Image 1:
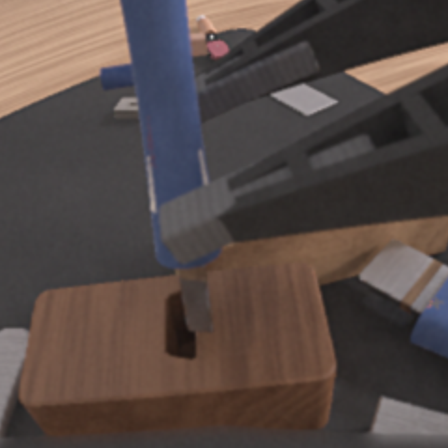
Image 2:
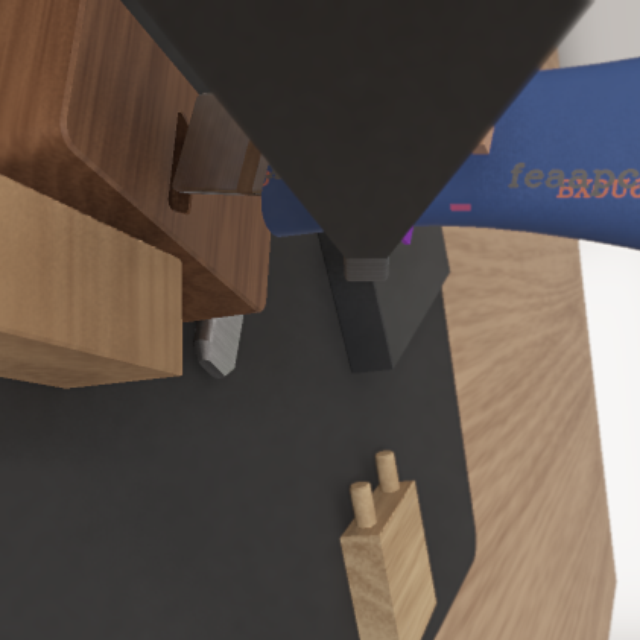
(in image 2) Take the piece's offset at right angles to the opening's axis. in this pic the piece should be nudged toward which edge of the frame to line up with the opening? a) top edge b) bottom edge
b
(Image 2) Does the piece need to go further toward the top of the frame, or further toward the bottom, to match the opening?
Further toward the bottom
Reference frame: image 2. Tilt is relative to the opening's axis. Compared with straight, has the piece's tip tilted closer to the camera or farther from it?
Farther from the camera.
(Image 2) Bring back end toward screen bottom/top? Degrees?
Toward screen top, 9.7°
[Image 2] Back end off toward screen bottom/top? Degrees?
Toward screen bottom, 9.7°
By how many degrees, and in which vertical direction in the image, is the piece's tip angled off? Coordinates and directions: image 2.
9.7° up
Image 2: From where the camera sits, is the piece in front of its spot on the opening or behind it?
in front
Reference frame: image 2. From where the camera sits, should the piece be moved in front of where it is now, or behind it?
behind
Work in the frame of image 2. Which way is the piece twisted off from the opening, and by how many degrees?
Counterclockwise, 3.6°
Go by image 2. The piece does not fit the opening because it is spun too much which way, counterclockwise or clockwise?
counterclockwise
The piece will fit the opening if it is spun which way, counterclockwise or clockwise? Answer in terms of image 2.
clockwise
